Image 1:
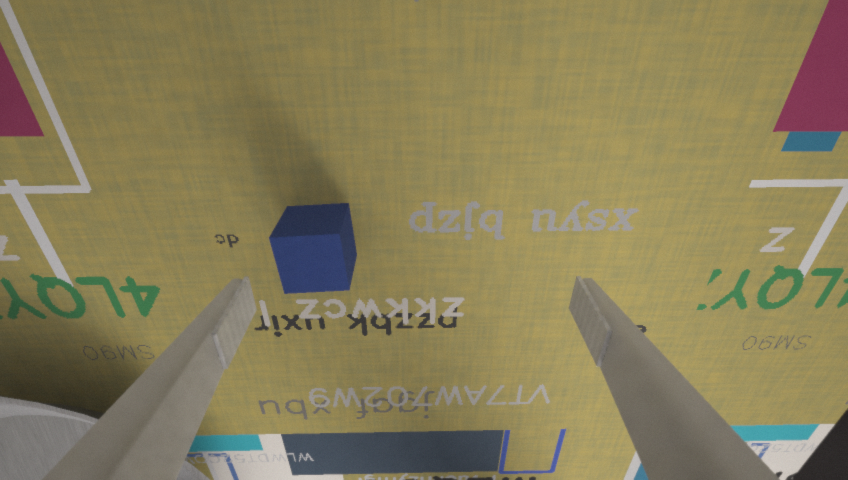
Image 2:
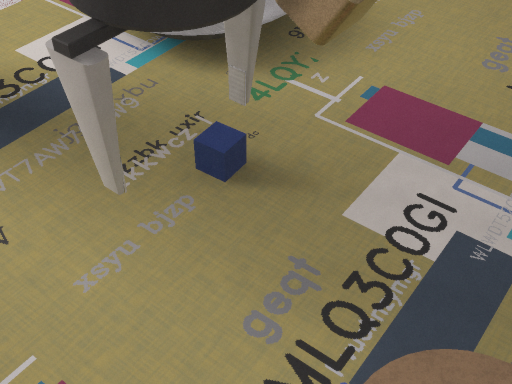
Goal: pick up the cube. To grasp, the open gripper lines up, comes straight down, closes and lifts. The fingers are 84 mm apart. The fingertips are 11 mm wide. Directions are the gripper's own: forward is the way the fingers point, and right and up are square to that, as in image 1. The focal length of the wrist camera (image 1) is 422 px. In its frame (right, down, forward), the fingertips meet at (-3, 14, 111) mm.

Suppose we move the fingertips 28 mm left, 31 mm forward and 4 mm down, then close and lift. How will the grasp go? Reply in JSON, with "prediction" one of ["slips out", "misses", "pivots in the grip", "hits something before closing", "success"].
{"prediction": "success"}

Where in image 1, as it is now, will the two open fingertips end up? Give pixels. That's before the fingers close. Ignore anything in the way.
(200, 245) and (456, 245)

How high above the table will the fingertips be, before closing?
7 mm
